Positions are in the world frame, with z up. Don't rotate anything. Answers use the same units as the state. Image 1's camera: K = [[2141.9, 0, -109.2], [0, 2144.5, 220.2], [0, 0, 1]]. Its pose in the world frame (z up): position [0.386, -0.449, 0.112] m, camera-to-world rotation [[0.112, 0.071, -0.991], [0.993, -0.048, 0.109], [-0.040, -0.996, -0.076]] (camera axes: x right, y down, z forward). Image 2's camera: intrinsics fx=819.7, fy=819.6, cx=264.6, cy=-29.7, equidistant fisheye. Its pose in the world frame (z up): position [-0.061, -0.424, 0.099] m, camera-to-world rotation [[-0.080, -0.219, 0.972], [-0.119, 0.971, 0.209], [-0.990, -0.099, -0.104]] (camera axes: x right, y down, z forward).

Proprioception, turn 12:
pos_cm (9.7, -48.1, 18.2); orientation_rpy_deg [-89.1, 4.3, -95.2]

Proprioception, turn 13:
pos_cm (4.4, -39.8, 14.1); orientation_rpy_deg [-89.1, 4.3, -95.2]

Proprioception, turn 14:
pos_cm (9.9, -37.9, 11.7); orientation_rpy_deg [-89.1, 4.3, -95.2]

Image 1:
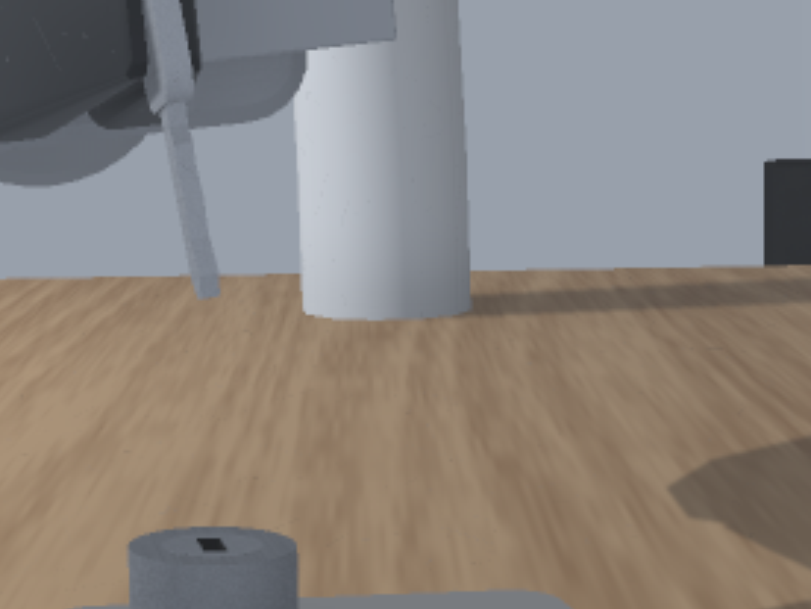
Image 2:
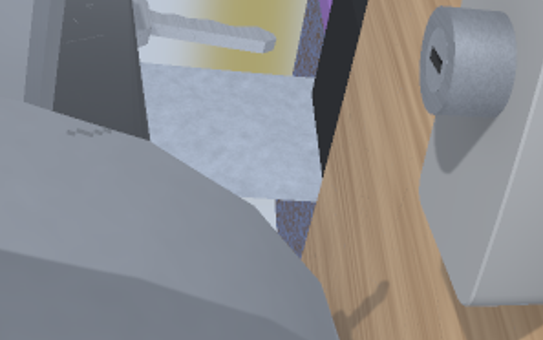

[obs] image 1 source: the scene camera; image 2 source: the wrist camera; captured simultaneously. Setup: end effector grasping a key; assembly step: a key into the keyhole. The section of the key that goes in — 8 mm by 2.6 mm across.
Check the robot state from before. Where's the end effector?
(9.9, -37.9, 11.7)
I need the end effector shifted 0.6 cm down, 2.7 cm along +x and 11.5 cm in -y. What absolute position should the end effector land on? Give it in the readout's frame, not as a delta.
(12.6, -49.4, 11.1)
